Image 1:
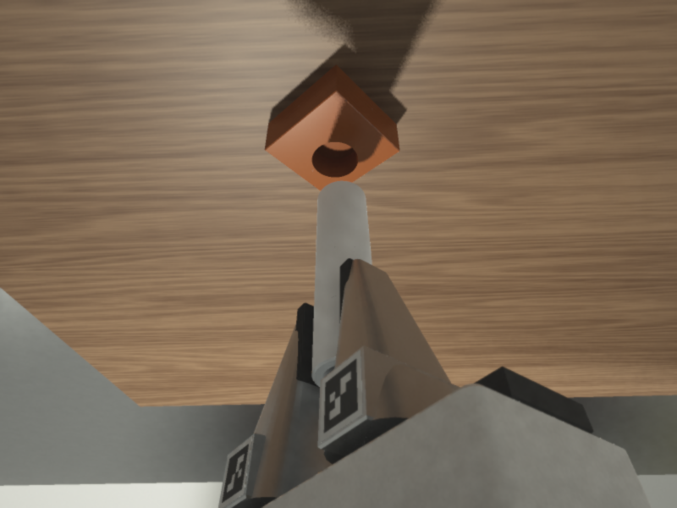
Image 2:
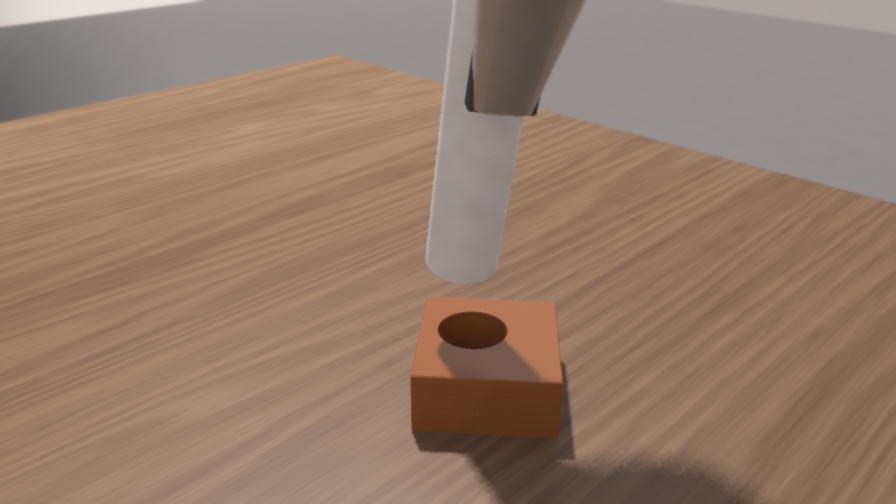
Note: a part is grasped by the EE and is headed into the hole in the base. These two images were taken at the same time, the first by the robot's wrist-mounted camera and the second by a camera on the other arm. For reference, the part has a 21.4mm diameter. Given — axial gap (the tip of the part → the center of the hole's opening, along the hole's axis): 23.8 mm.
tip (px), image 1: (341, 201)
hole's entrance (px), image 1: (335, 160)
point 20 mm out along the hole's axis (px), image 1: (334, 191)
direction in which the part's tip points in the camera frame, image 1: [-0.02, -0.69, 0.73]
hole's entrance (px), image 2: (472, 329)
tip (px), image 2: (461, 261)
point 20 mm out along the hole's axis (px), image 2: (473, 272)
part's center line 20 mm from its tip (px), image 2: (469, 203)
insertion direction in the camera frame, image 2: [-0.01, 0.89, 0.46]
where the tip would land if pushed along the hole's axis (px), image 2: (460, 330)
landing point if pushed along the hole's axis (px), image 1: (341, 164)
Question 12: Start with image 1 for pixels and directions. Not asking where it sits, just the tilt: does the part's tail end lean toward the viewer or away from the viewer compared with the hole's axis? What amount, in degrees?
9 degrees toward
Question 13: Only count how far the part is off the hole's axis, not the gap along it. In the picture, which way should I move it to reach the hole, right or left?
left
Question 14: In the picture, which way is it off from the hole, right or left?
right
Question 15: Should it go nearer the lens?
Yes
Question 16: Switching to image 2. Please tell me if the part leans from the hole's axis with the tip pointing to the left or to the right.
left
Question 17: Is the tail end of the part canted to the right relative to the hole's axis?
yes
